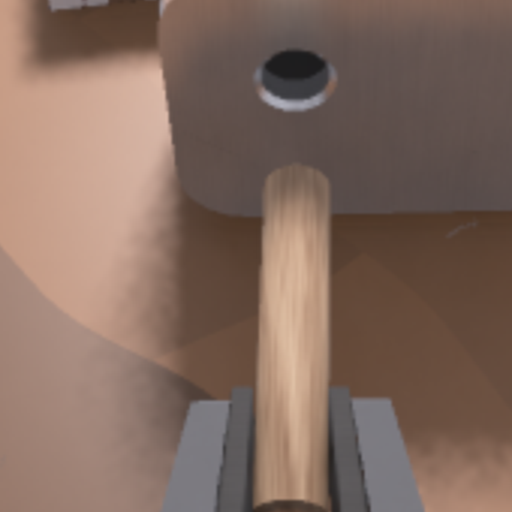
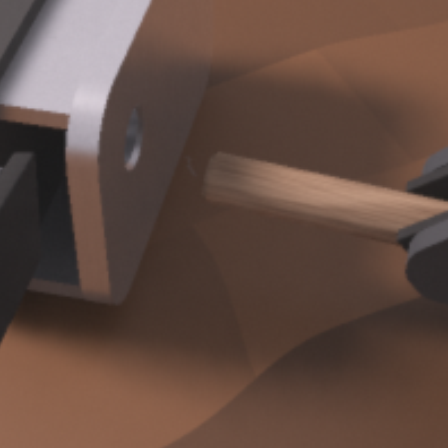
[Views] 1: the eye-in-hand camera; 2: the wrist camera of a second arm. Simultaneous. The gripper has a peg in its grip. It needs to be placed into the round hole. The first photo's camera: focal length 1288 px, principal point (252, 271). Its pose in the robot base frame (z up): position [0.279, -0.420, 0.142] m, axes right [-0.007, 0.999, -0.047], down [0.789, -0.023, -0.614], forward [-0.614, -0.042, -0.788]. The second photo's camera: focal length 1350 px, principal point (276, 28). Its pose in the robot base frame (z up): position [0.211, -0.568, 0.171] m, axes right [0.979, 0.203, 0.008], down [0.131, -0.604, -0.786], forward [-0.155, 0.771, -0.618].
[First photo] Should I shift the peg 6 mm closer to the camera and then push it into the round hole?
No. Tilt the peg's tail end 3° closer to the camera, pivoting on its tip. Then make that move, and slide it straight in.
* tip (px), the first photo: (296, 181)
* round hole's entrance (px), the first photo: (295, 80)
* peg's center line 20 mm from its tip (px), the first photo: (294, 316)
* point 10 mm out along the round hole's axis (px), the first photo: (296, 137)
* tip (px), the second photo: (208, 176)
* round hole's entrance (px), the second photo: (134, 136)
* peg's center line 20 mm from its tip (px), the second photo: (333, 203)
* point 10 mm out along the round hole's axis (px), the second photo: (197, 146)
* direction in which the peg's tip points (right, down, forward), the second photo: [-0.97, -0.20, 0.14]
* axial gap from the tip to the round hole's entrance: 12 mm
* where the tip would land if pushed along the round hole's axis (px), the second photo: (136, 165)
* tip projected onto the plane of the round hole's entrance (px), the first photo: (295, 114)
